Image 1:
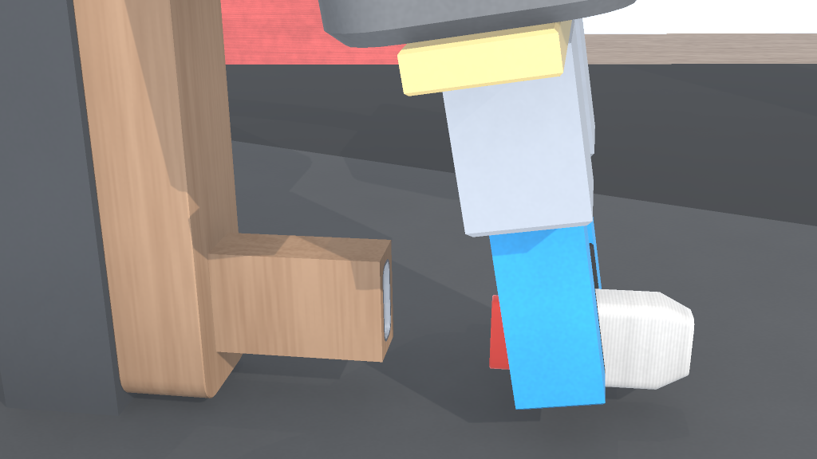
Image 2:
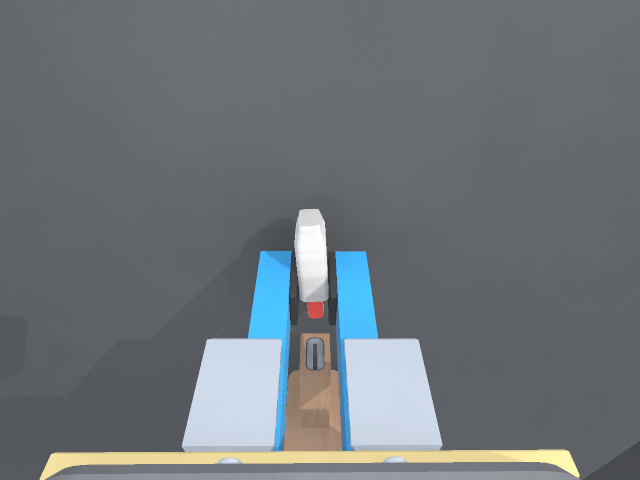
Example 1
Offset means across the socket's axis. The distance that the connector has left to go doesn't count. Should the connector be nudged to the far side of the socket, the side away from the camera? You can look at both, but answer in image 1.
No
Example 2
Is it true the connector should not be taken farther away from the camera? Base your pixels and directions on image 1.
Yes
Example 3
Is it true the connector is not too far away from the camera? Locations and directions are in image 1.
No
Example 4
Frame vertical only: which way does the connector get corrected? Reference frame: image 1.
Toward the top
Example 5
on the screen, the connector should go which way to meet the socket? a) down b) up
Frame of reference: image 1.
b
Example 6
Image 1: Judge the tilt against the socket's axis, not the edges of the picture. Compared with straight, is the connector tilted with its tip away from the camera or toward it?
It's tilted with its tip toward the camera.
